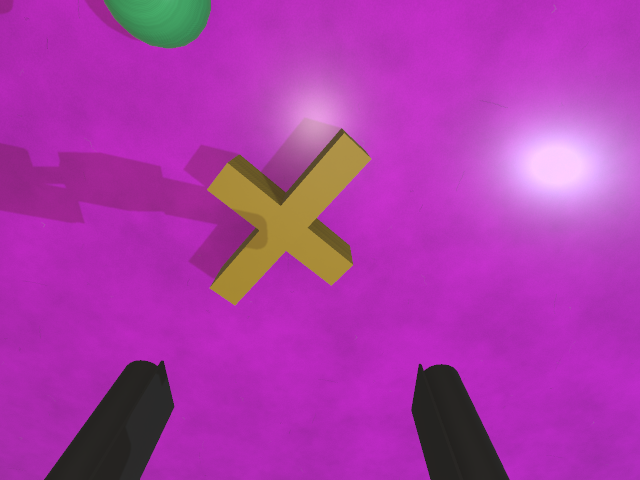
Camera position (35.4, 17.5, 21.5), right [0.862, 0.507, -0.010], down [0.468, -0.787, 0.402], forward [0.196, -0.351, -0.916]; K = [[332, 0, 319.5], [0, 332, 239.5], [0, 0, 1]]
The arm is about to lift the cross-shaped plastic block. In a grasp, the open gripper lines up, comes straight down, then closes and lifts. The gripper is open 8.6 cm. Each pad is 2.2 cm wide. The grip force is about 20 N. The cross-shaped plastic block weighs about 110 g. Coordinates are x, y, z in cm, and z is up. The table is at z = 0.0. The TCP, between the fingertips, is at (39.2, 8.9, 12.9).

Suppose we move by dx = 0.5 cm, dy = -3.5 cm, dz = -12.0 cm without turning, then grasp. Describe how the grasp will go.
A finger hits the cross-shaped plastic block on the way in.

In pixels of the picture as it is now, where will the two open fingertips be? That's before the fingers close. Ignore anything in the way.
(229, 284) and (348, 286)

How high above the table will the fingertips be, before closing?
0.9 cm

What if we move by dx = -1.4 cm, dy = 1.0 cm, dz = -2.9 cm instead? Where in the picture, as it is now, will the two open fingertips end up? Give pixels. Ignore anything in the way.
(174, 299) and (383, 302)

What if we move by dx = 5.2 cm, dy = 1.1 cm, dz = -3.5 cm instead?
(315, 351) and (500, 354)

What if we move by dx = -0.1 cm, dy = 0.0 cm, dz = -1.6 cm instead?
(185, 351) and (403, 353)

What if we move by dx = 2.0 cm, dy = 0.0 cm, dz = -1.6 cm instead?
(231, 371) and (443, 373)

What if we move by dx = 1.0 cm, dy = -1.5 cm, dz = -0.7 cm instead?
(188, 405) and (408, 408)

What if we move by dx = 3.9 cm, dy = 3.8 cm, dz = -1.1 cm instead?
(319, 335) and (556, 338)

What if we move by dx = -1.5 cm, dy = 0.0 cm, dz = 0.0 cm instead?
(128, 367) and (379, 370)
